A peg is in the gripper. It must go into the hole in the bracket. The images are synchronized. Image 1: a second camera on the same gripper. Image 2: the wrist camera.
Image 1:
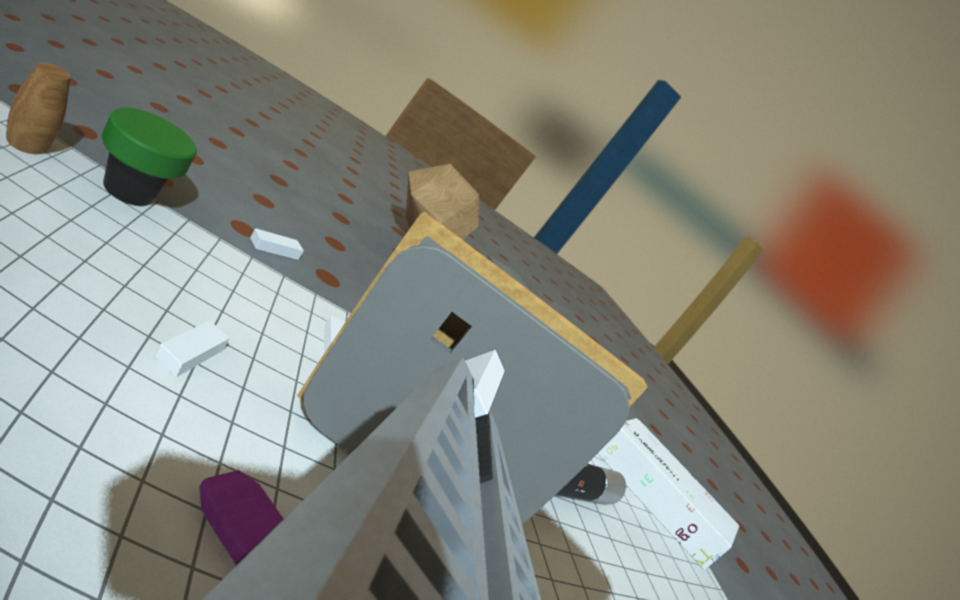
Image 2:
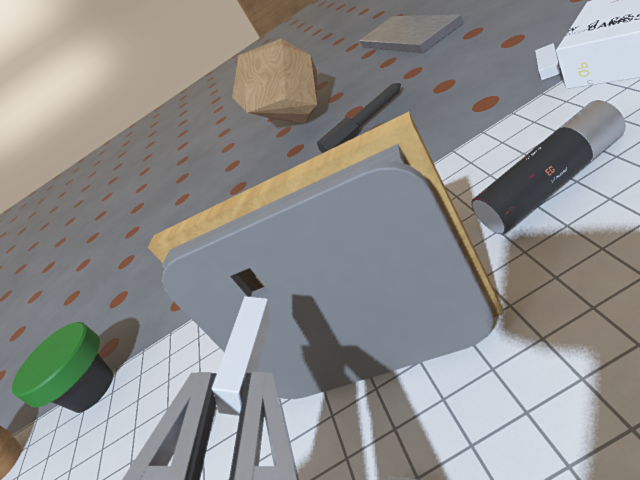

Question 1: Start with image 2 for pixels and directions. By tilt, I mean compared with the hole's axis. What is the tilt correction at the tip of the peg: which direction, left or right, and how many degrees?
Left, 4°

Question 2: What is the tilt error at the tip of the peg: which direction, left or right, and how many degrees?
Right, 4°

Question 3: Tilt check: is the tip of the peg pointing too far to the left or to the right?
right

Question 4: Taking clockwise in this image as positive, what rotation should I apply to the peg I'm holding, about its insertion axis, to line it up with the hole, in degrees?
-29°

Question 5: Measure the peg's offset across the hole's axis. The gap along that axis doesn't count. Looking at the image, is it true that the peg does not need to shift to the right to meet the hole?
Yes

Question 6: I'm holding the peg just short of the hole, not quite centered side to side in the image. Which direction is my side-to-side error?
Rightward.

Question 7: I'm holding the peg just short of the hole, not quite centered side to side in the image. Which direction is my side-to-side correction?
Leftward.

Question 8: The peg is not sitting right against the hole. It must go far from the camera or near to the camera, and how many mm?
Far from the camera, by 10.5 mm.

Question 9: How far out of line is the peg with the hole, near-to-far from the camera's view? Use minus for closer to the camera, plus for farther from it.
-10.5 mm

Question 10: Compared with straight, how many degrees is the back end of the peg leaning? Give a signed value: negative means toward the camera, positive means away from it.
+4°

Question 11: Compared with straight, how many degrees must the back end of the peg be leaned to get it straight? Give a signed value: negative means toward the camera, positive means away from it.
-4°
